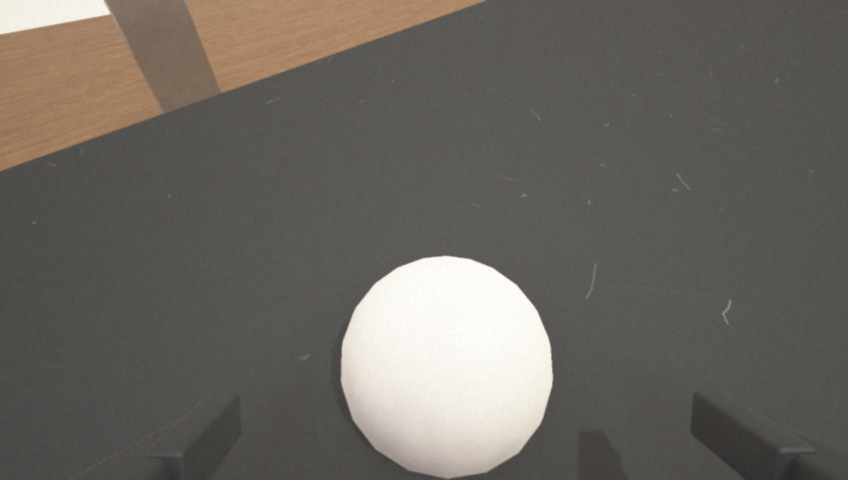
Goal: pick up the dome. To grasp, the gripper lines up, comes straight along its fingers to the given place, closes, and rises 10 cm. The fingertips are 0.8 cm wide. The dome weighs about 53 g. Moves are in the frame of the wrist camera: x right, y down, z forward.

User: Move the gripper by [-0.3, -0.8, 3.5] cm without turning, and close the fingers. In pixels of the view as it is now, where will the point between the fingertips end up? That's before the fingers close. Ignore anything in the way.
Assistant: [444, 337]

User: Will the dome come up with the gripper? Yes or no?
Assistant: Yes
